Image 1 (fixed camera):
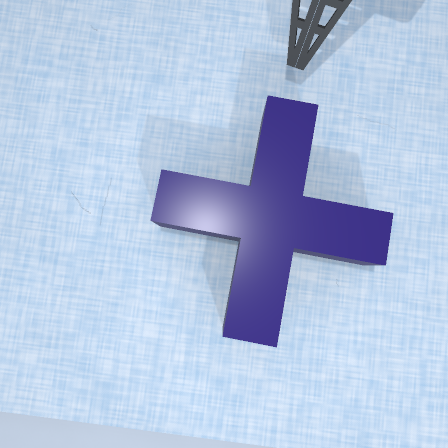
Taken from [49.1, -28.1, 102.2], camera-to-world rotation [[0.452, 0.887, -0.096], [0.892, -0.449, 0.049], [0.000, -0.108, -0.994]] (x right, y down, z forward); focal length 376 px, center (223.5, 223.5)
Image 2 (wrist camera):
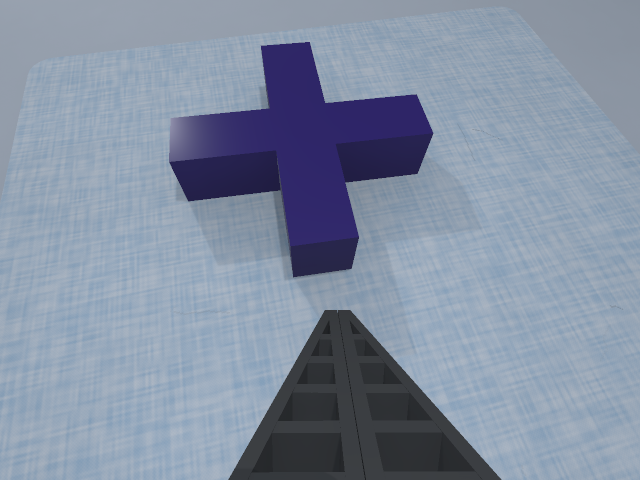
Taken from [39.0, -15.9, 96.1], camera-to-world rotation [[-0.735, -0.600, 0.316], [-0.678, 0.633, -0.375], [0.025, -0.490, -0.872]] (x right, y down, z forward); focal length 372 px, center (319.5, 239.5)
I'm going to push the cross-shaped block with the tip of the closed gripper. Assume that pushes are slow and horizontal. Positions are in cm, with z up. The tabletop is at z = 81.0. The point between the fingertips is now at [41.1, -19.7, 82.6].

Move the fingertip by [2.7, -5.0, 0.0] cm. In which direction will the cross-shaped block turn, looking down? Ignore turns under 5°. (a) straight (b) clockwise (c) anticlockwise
c

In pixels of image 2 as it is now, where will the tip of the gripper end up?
[364, 197]

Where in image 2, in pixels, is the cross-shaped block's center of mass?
[302, 147]

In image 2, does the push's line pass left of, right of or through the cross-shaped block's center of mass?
Right of it

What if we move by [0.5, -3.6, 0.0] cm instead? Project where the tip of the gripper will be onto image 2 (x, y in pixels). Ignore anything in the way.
[385, 245]

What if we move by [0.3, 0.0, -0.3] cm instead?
[331, 314]

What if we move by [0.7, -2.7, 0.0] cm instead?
[368, 257]

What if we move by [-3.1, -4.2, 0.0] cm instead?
[469, 294]

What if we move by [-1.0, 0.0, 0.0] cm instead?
[356, 334]
